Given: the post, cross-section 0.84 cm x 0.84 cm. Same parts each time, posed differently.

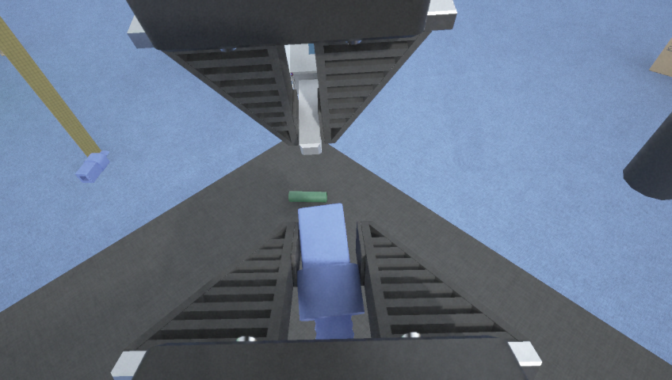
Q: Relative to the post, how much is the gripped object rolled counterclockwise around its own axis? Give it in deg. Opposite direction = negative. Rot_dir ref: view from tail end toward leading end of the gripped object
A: 2
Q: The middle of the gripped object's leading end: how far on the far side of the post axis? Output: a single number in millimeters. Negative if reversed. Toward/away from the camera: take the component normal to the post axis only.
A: -0.6
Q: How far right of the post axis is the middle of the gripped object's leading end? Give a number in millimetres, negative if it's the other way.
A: 3.8
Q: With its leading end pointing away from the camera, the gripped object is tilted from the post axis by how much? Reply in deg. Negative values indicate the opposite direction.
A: 2
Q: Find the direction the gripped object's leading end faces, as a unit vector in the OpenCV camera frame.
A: [-0.11, -0.91, 0.39]

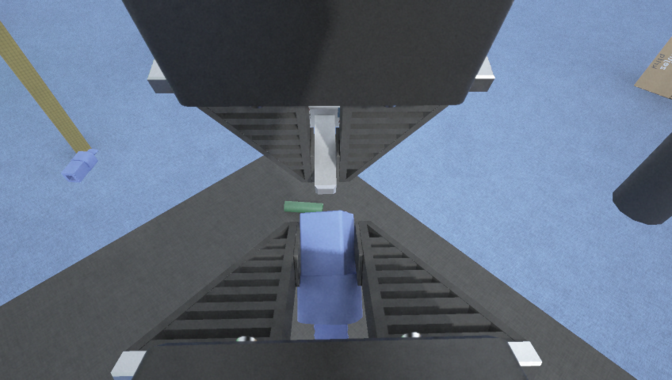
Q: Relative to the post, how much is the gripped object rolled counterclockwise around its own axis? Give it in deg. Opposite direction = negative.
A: 20
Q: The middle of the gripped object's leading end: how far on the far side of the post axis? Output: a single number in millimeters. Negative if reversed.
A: -4.6
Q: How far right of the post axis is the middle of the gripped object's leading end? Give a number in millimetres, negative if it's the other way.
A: 0.7
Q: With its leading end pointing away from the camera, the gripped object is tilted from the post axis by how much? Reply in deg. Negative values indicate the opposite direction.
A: -10
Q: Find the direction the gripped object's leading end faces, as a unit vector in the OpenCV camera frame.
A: [-0.03, -0.98, 0.17]

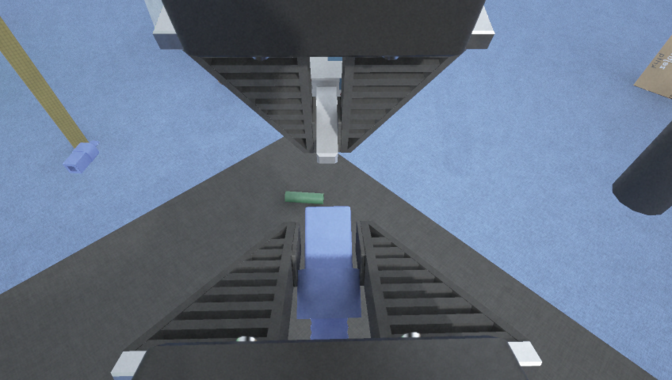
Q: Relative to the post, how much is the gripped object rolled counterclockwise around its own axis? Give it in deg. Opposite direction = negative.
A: 0
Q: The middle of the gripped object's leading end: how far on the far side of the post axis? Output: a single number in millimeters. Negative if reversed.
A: 0.0
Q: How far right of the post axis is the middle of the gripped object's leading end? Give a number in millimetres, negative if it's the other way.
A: 0.0
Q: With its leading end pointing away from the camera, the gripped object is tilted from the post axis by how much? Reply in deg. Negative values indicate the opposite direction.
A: 0
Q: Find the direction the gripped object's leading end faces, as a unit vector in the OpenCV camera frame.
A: [-0.02, -0.94, 0.35]

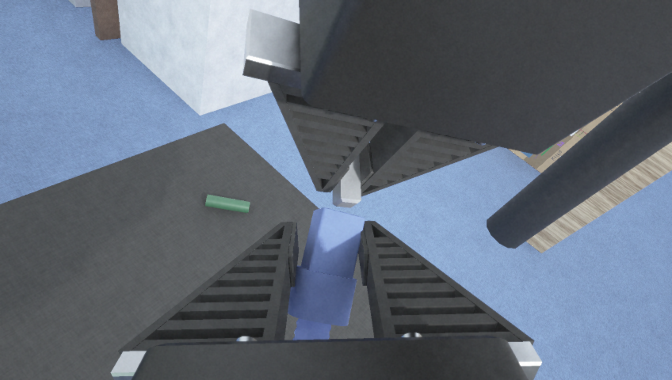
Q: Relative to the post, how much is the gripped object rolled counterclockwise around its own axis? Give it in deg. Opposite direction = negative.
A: 5
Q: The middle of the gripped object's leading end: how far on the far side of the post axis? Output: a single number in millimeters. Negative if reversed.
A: -2.8
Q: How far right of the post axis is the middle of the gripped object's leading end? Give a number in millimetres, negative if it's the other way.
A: -3.2
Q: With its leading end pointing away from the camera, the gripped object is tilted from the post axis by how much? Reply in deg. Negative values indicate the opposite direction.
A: -8
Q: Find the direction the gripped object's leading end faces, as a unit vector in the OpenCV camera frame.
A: [0.21, -0.96, 0.20]
